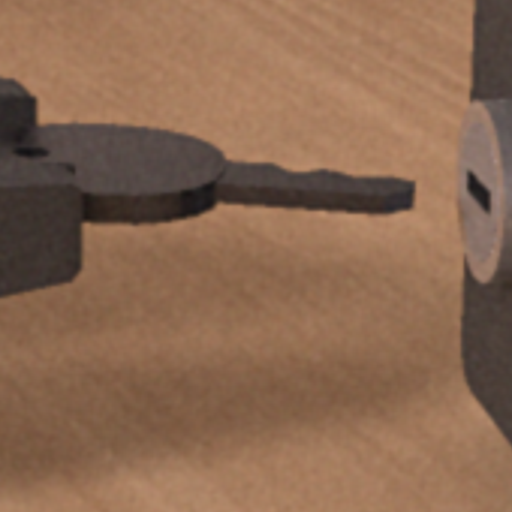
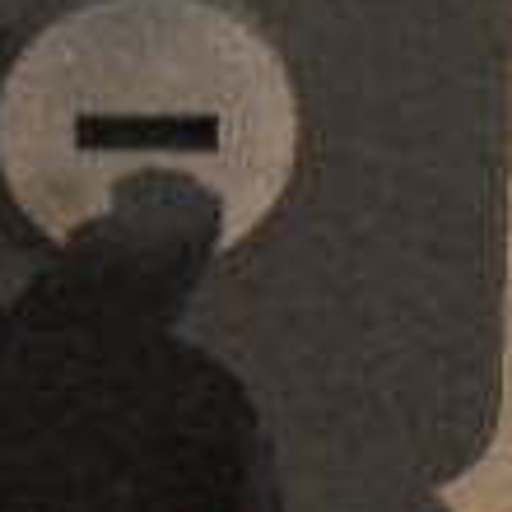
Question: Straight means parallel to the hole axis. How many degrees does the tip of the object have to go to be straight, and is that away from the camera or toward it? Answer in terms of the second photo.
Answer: 3°, toward the camera
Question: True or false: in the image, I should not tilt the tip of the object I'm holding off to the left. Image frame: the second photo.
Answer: False
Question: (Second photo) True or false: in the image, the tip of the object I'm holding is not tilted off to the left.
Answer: True
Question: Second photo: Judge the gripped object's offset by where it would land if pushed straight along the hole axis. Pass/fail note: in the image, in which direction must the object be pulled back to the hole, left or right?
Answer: Left
